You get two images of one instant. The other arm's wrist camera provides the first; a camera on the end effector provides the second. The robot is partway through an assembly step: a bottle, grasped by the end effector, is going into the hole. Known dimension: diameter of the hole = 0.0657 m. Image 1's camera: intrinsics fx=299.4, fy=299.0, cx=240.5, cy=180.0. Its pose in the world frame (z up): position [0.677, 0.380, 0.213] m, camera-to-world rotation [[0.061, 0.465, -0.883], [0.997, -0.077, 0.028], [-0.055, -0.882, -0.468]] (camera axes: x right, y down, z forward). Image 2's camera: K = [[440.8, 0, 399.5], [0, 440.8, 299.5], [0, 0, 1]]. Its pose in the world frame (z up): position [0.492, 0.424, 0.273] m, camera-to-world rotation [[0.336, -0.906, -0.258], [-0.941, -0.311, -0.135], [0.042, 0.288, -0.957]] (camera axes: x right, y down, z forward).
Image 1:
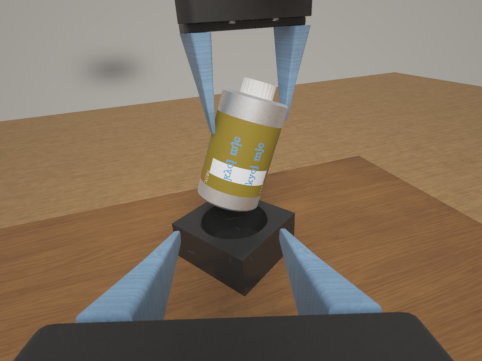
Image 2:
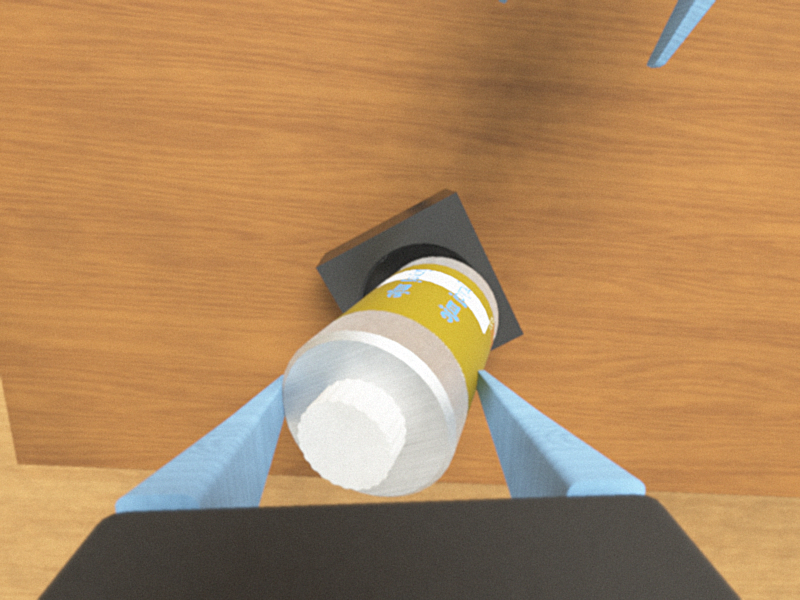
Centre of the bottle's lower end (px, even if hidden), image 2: [439, 313]
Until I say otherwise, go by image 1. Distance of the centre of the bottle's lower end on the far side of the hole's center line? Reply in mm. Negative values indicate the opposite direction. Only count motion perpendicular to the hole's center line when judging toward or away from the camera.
-6.1
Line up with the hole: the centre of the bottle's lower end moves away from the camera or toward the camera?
Away
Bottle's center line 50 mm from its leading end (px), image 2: [408, 356]
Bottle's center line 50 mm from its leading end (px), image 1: [241, 147]
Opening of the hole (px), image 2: [421, 305]
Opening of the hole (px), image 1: [233, 216]
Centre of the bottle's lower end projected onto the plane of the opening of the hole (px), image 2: [433, 298]
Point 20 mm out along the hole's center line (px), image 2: [425, 317]
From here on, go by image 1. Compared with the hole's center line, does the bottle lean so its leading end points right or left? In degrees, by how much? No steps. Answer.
Left, 19.4°
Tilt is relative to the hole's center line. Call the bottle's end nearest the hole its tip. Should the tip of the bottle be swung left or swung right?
It should be swung right.
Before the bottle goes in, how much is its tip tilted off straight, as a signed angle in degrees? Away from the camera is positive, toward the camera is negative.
-9.8°
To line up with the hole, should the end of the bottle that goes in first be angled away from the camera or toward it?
away
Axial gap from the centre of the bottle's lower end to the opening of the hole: 25.8 mm
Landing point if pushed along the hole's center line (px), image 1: [229, 220]
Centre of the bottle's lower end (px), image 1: [227, 198]
